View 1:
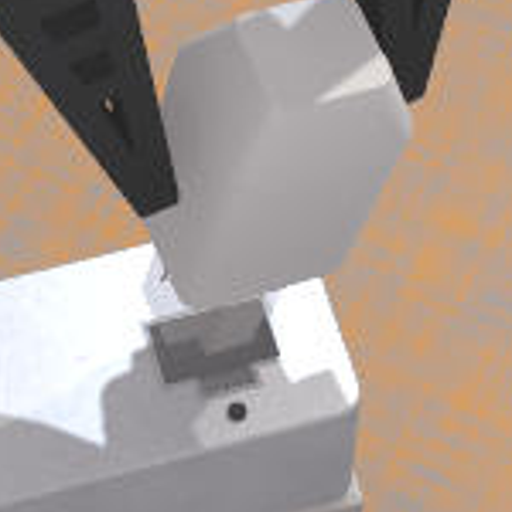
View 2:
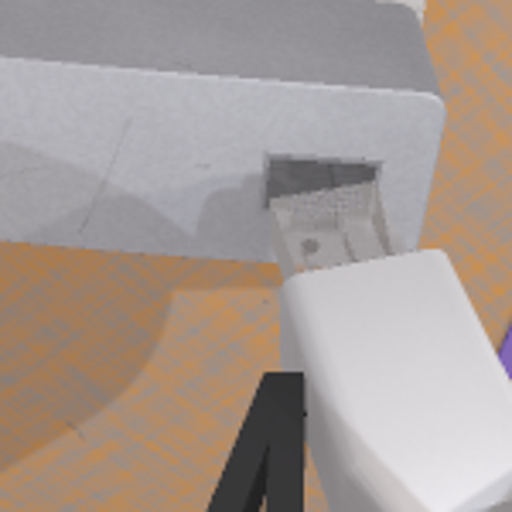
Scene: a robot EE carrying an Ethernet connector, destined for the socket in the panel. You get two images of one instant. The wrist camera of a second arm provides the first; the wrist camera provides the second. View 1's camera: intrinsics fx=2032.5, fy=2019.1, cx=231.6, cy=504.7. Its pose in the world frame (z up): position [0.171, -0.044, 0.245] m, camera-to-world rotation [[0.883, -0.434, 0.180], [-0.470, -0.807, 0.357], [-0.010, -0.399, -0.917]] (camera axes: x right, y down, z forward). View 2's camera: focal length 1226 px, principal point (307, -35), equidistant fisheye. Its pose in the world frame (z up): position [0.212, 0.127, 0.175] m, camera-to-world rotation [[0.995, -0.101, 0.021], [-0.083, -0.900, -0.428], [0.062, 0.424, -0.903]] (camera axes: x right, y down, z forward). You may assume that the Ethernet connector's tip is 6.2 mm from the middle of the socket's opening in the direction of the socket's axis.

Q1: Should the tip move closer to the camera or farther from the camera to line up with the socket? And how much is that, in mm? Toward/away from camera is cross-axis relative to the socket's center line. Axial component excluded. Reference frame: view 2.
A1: 1.2 mm farther
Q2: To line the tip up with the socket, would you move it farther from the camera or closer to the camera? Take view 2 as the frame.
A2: Farther
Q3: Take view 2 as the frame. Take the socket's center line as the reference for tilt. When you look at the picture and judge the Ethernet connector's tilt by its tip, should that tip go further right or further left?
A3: The tip should go further right.
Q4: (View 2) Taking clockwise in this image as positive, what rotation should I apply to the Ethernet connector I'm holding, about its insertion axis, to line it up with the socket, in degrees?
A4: +8°
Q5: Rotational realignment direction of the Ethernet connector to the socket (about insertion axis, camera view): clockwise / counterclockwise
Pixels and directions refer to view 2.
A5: clockwise
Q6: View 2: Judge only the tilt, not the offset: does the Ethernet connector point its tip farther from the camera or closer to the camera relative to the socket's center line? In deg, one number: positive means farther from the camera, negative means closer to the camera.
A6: -7
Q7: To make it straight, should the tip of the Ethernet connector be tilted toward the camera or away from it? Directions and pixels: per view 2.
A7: The tip should be tilted 7° away from the camera.
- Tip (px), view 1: (206, 302)
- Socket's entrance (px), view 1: (213, 340)
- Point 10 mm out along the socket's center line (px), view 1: (212, 292)
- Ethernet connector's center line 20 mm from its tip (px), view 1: (249, 200)
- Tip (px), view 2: (321, 211)
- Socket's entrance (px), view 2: (319, 187)
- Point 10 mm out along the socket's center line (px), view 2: (326, 241)
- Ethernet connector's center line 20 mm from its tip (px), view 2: (376, 344)
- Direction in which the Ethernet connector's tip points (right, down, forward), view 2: [-0.25, -0.50, 0.83]
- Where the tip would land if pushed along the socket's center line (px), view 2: (318, 178)
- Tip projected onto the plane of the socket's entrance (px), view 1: (207, 332)
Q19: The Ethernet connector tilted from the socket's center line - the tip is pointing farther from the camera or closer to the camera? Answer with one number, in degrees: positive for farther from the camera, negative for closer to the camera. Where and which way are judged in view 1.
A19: +1
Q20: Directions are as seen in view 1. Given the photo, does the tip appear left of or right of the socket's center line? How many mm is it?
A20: 0.6 mm left
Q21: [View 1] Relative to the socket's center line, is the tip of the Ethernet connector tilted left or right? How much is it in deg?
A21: 13 deg left
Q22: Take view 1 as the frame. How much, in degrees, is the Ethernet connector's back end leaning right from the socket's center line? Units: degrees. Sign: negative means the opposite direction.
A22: +13
